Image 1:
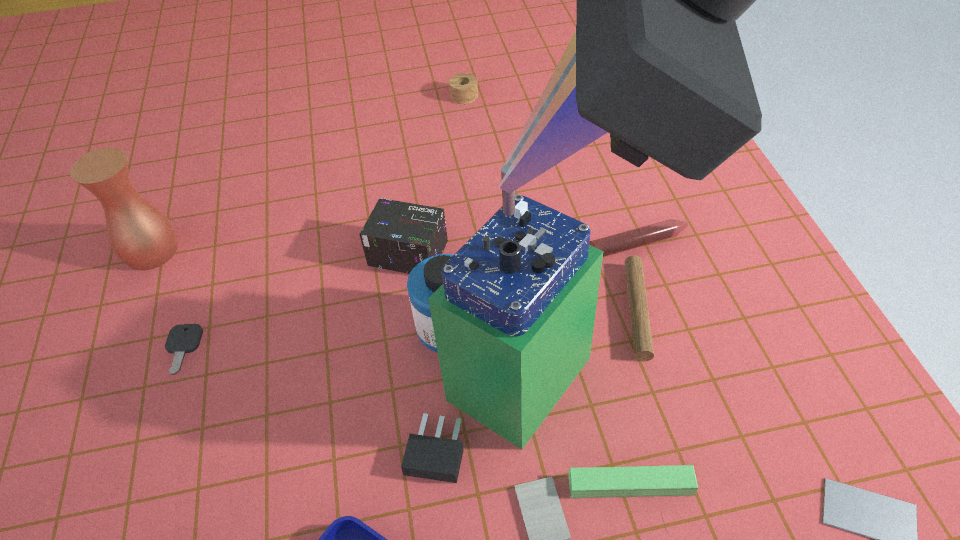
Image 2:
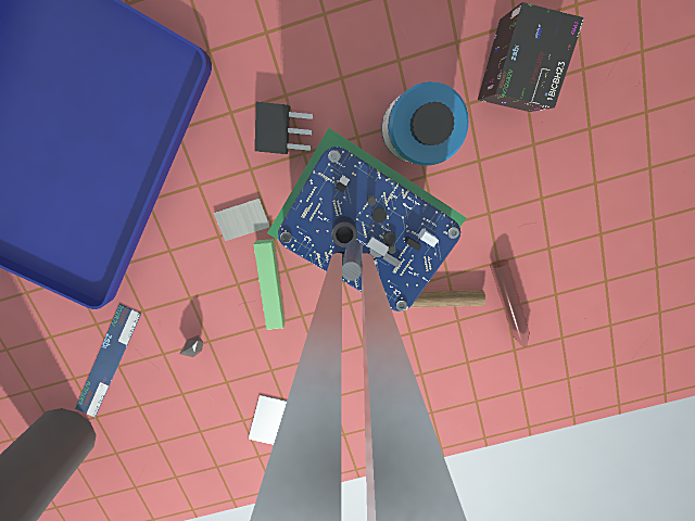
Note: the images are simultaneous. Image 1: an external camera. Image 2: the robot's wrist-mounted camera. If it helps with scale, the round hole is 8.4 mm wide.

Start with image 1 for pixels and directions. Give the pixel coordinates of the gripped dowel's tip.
[509, 211]
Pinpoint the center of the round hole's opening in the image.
[509, 247]
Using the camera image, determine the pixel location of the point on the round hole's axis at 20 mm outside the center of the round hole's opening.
[509, 222]
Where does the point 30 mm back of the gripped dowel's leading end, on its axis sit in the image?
[507, 170]
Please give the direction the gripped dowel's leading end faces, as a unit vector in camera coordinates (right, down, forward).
[0.06, 0.60, 0.80]
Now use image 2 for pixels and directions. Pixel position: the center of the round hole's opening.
[344, 234]
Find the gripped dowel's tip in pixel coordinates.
[354, 247]
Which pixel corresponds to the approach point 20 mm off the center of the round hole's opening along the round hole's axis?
[345, 245]
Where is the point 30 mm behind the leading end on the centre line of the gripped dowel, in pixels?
[351, 270]
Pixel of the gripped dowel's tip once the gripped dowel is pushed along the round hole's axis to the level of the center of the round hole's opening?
[352, 234]
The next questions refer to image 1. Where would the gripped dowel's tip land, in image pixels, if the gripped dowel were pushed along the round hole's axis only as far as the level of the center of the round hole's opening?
[509, 242]
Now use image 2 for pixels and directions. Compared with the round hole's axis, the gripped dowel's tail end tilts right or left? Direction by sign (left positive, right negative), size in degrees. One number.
+4
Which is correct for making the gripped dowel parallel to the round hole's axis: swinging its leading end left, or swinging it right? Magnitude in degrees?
left, 4 deg
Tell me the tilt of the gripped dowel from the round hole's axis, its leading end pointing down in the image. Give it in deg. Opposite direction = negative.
0
